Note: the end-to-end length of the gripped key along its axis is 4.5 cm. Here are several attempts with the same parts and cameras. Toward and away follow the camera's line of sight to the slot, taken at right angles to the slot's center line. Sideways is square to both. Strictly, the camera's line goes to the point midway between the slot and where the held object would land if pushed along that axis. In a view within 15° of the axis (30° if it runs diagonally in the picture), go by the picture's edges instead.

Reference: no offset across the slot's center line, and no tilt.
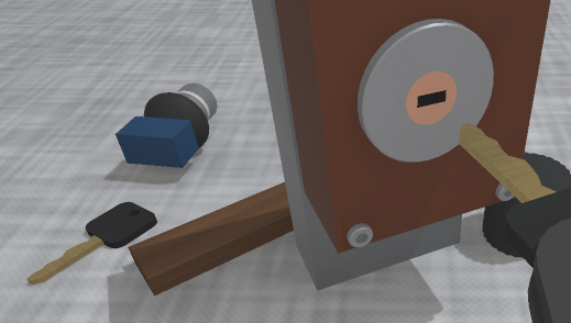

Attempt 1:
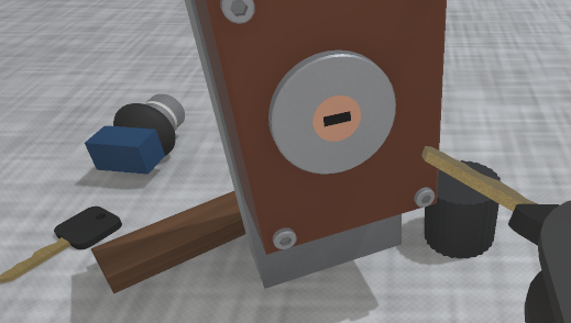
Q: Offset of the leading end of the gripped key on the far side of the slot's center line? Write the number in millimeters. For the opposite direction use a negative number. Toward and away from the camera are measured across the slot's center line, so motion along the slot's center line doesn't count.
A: -4.1
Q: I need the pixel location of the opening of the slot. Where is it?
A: x=337, y=118
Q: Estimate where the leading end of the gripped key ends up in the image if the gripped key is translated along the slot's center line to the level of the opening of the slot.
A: x=359, y=79
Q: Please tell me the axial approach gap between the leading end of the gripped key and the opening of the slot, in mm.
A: 34.2 mm

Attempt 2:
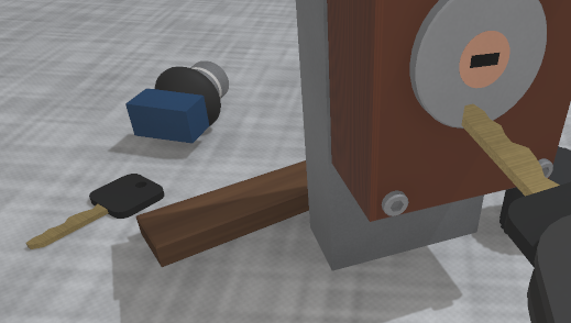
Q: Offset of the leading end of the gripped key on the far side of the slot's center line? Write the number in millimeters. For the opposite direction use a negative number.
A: -5.7
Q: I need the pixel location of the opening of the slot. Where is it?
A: x=484, y=60
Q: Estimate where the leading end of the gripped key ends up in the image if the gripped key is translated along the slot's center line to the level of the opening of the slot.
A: x=439, y=84
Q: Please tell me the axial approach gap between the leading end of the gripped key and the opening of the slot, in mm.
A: 11.4 mm

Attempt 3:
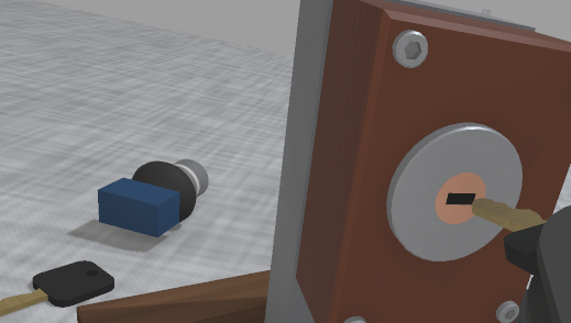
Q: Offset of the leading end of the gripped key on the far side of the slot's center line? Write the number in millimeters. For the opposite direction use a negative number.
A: 3.0
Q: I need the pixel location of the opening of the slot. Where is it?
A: x=460, y=198
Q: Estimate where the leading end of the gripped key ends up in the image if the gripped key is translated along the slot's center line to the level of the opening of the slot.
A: x=474, y=199
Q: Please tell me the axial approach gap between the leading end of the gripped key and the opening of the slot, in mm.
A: 1.8 mm

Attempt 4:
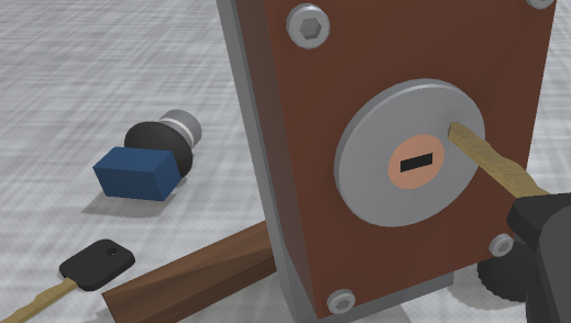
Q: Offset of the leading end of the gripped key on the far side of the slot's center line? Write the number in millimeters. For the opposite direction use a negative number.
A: -0.1
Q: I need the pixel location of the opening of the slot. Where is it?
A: x=416, y=162
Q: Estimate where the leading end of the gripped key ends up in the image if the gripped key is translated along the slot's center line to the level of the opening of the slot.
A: x=452, y=125
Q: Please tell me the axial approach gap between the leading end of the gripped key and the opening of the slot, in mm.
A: 0.2 mm

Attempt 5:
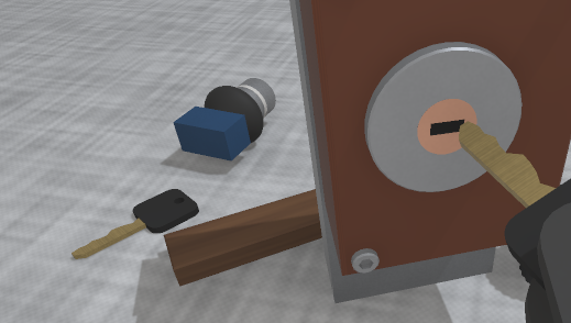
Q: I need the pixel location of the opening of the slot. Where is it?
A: x=447, y=127
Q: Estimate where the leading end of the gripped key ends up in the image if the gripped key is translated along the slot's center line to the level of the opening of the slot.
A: x=462, y=124
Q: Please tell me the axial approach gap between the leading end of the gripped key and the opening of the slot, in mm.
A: 1.2 mm

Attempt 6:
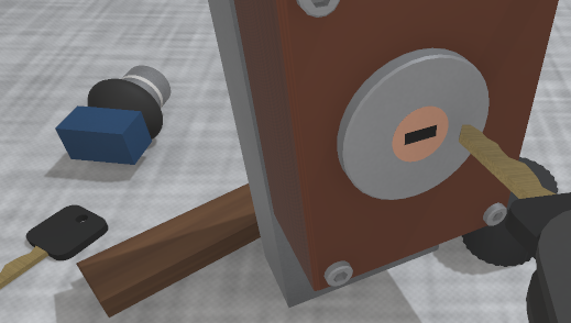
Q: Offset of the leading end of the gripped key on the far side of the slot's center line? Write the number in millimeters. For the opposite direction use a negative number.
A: 6.3
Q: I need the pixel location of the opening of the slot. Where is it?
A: x=420, y=134
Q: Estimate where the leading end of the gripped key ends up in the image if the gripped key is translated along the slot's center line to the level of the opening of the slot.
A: x=461, y=125
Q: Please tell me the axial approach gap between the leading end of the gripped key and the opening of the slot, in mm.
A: 1.4 mm

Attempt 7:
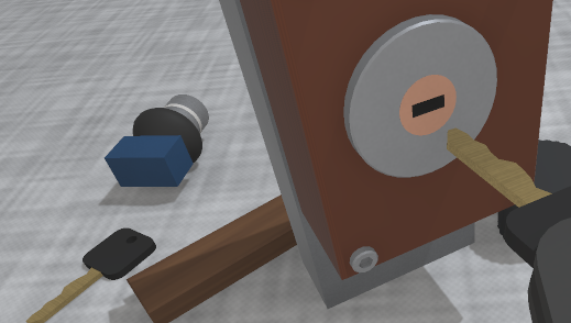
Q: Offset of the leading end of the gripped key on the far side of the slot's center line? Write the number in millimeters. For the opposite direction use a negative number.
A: 6.2
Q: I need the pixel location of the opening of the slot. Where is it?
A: x=428, y=106
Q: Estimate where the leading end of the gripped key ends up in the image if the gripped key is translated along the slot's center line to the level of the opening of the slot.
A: x=443, y=126
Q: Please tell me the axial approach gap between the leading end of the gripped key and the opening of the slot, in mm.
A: 3.0 mm
